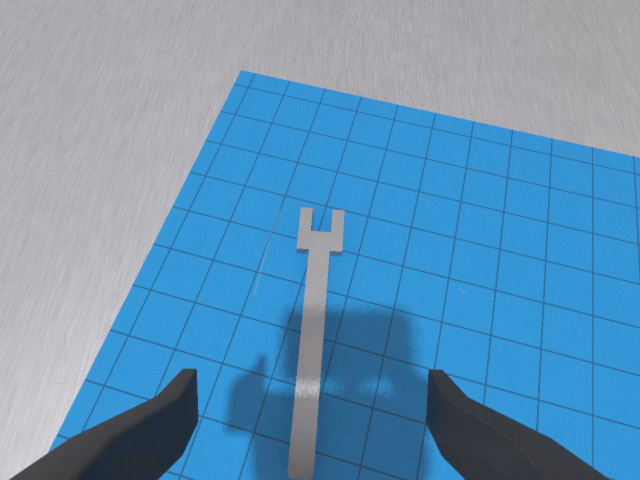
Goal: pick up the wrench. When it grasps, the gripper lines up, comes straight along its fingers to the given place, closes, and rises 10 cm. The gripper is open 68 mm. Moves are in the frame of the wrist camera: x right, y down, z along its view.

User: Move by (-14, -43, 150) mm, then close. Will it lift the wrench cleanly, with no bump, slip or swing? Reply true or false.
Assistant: true

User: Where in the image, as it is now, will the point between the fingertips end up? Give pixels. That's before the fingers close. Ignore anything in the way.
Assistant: (294, 245)

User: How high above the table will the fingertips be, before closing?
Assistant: 8 mm
